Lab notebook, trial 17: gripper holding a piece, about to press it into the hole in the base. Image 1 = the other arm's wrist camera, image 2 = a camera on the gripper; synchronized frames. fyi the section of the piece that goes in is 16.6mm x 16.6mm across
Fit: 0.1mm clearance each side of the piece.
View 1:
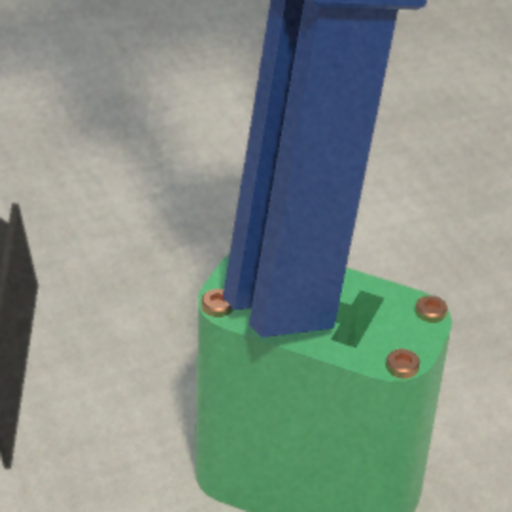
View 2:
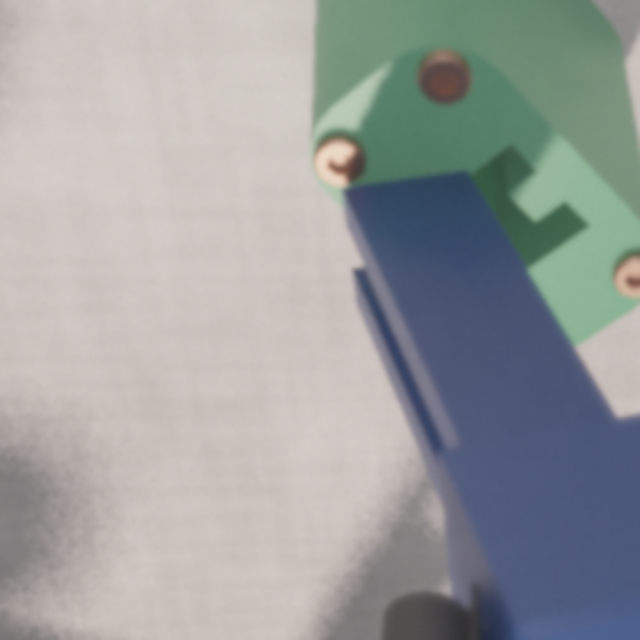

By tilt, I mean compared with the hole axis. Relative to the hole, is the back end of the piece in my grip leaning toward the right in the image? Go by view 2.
Yes
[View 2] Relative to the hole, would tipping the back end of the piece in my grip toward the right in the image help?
No
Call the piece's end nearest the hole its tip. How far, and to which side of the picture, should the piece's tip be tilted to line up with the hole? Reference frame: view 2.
12.6° to the right
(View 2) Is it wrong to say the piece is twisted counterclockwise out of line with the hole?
Yes
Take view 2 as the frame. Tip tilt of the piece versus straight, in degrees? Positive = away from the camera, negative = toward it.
+10.3°
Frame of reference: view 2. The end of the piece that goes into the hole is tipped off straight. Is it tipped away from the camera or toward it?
away
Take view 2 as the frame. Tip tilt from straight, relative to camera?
10.3° away from the camera.
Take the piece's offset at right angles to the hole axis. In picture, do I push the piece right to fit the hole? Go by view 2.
Yes
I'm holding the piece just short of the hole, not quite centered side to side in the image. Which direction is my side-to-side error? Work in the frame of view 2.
Leftward.
